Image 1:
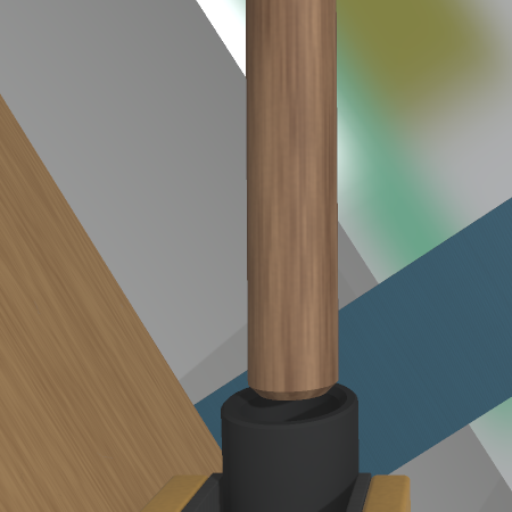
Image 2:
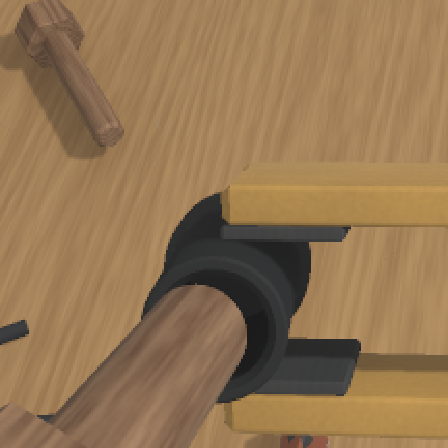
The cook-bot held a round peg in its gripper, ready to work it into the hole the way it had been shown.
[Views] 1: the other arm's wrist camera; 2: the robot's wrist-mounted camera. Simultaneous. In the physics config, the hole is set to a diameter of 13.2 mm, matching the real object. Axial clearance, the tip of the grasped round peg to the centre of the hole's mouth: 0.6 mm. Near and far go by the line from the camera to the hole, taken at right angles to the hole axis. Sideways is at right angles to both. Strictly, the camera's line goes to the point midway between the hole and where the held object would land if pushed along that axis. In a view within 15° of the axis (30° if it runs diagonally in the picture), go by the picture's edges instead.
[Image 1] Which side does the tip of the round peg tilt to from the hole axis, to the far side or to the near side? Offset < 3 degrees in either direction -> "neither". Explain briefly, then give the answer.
If it were straight, the round peg would be seen about 71° from end-on
It's seen about 76° from end-on
Its back end leans 76 - 71 = 5° to the far side, so its tip points to the near side
Final answer: Near side

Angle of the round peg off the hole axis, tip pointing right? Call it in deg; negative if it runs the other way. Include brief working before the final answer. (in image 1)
Tip at [293, 391]
30 mm back along its center line: [292, 171]
If it were straight, that would be at [288, 171]
The difference has a component of 3.7 px right
At about 7.57 px/mm, that's 3.7 / 7.57 = 0.5 mm
Its back end leans asin(0.5 / 30) = 1° that way, so its tip points left
Final answer: -1

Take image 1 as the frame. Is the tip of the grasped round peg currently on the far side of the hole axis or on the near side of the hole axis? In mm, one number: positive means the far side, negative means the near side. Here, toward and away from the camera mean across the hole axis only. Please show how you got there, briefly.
Image 1: tip at [293, 391], hole at [290, 400]
Image 2: tip at [199, 331], hole at [213, 330]
Let g be the gap along the axis, d the offset away from image 1's camera, and s the offset to the right in image 1
s ≈ 0.5 mm
In image 1 it looks 1.1 mm out along the axis: 0.94 g + 0.34 d = 1.1
In image 2 it looks -1.6 mm across the axis (right is positive): -0.84 d - 0.54 s = -1.6
Solving: g = 0.6 mm, d = 1.6 mm
Final answer: 1.6
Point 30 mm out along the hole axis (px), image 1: [285, 177]
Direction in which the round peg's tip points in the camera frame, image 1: [0.01, 1.00, 0.00]
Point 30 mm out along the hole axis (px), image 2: [183, 410]
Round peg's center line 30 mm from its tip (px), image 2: [138, 411]
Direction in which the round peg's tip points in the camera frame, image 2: [0.13, -0.03, 0.99]
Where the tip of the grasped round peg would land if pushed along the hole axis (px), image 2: [199, 329]
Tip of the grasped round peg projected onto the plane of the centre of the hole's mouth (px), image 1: [293, 395]

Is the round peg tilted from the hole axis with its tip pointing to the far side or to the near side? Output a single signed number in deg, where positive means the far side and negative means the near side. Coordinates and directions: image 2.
-2

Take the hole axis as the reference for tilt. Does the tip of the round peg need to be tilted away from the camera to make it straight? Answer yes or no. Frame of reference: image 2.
yes
